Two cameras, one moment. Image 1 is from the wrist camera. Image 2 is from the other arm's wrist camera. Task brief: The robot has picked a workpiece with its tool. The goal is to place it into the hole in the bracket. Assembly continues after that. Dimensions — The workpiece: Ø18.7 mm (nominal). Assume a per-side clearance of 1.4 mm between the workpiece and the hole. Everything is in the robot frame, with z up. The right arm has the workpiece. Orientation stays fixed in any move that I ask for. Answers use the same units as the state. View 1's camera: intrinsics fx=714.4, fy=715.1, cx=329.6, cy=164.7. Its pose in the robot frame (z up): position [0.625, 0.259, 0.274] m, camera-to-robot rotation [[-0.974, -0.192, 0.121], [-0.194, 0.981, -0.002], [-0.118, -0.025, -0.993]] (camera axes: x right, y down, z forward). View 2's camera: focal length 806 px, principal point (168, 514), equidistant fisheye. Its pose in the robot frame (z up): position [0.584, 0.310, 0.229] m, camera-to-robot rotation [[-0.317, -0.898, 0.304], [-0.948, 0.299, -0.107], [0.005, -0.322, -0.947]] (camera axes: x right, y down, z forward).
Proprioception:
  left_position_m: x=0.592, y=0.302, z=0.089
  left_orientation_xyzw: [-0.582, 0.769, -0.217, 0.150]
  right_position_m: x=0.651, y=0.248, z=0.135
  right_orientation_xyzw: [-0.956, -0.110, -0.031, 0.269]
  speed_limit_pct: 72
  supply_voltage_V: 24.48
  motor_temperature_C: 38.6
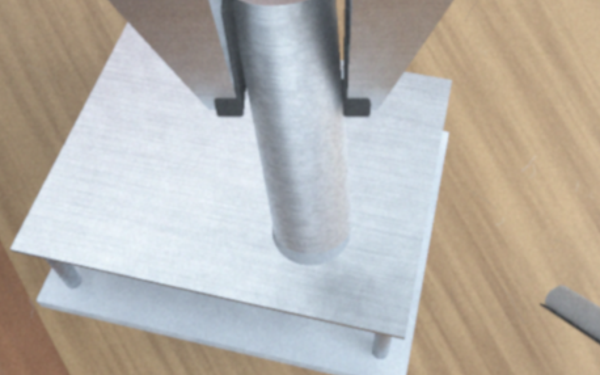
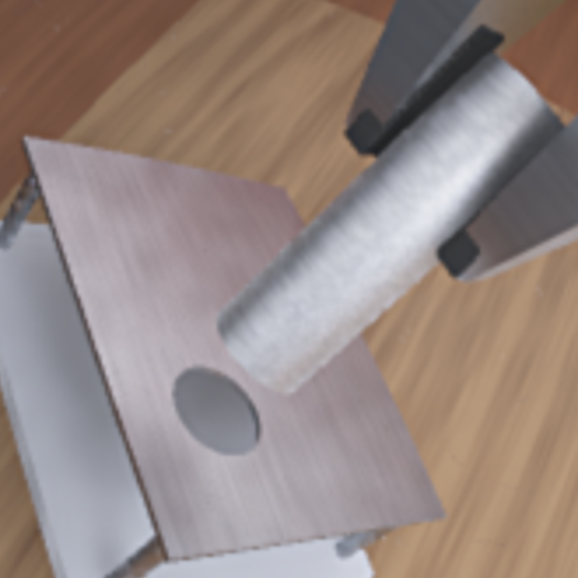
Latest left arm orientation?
[-0.582, 0.769, -0.217, 0.150]
